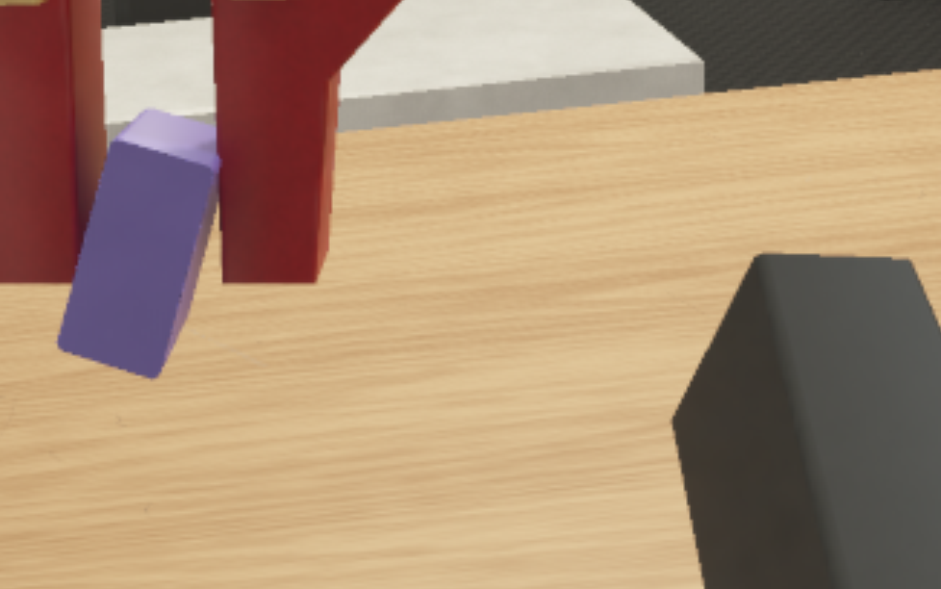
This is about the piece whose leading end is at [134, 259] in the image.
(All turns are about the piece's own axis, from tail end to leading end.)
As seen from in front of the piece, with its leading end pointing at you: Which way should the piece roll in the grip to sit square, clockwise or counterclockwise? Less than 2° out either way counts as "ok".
counterclockwise
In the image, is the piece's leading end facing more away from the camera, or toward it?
toward
